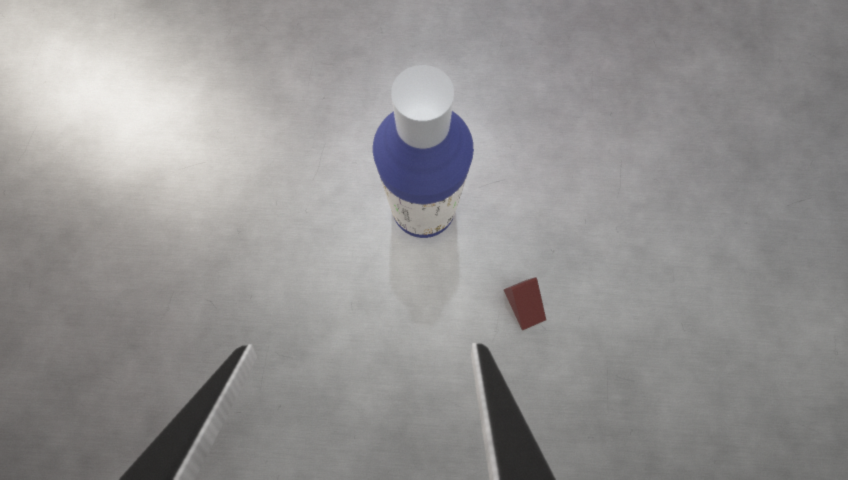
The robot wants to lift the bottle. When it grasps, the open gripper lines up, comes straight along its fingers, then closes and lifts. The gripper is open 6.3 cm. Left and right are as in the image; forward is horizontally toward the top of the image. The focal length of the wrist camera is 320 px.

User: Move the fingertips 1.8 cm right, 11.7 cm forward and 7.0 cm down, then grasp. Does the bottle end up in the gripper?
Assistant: Yes.
